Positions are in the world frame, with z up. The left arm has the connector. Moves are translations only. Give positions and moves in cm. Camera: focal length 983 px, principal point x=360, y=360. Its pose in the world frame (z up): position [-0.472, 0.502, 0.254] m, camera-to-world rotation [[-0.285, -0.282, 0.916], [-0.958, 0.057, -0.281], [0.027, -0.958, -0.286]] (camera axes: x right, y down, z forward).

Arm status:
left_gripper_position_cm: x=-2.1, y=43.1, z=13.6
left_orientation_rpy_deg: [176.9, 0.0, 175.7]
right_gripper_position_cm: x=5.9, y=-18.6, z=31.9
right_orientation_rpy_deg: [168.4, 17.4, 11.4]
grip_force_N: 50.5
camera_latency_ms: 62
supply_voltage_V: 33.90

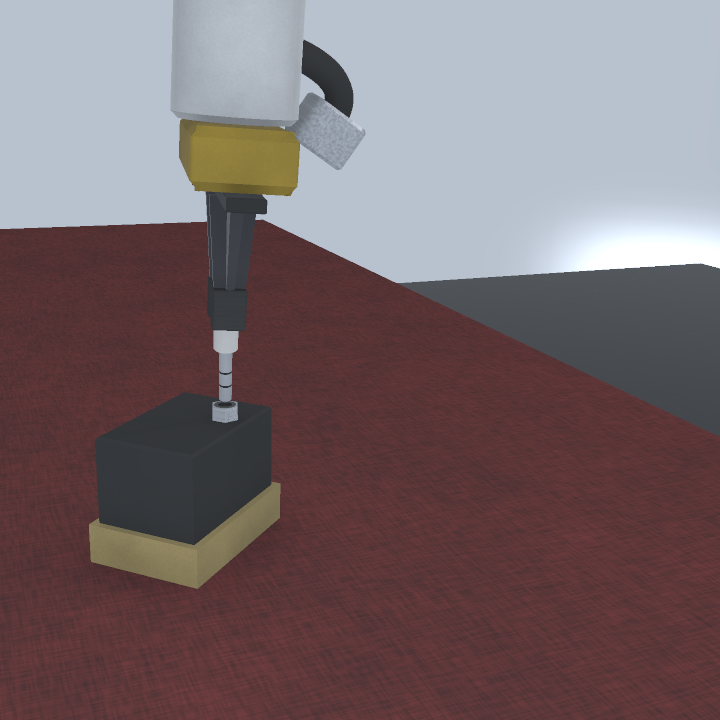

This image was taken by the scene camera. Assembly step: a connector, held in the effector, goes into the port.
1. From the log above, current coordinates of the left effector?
x=-2.1, y=43.1, z=13.6
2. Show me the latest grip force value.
50.5 N
